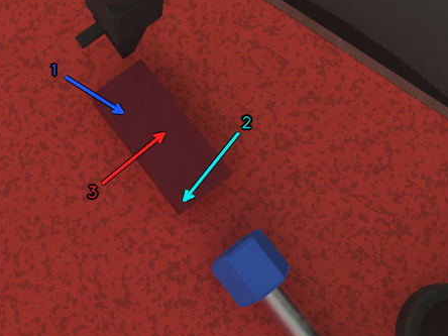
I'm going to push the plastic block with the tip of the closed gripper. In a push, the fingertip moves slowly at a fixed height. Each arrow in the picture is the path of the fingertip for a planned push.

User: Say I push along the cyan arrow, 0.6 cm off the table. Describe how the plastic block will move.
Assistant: It slides, and turns clockwise by about 35° (seen from above).
